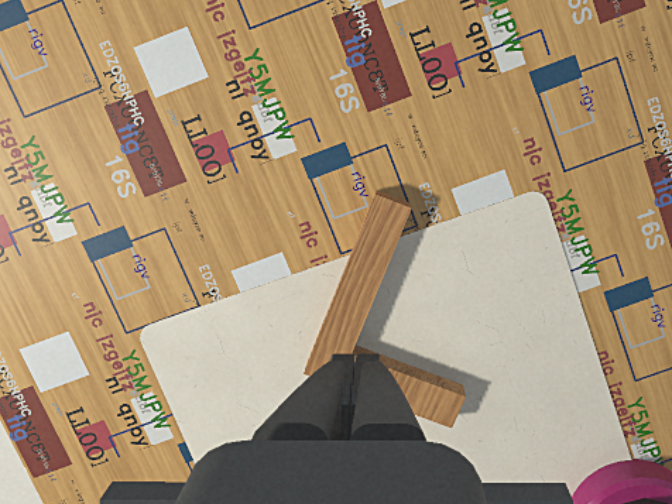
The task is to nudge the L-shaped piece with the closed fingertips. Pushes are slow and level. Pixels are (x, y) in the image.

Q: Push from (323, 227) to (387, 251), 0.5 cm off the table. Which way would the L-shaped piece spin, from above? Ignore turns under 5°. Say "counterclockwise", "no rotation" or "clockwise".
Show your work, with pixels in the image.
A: In the image, it goes mostly right.
The center of mass is at (374, 326).
The push's line passes above the center of mass.
Pushing right, above the center of mass, turns it clockwise.
Answer: clockwise
